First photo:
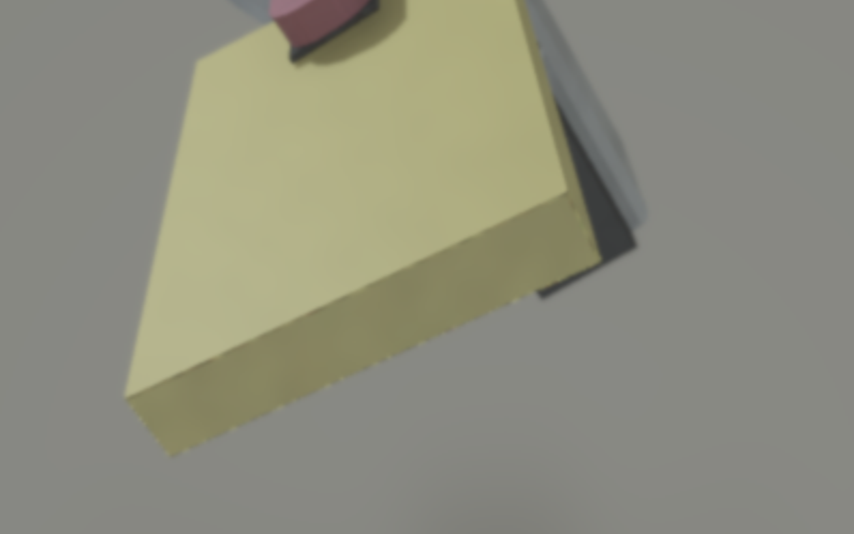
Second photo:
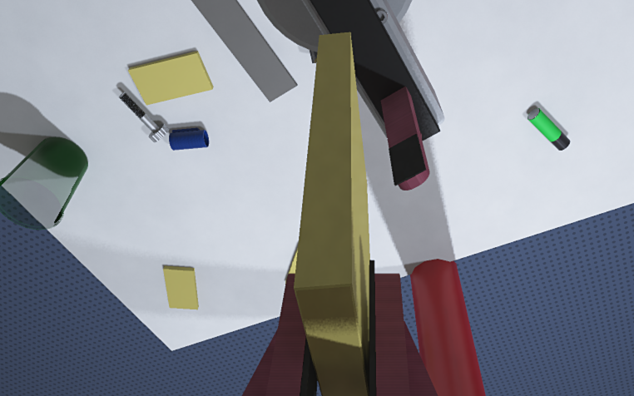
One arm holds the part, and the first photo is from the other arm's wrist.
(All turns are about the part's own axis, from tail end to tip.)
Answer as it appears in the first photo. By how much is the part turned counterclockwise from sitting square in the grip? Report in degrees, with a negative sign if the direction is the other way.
-5
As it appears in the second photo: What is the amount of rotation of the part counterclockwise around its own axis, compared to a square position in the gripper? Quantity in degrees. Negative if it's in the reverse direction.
5
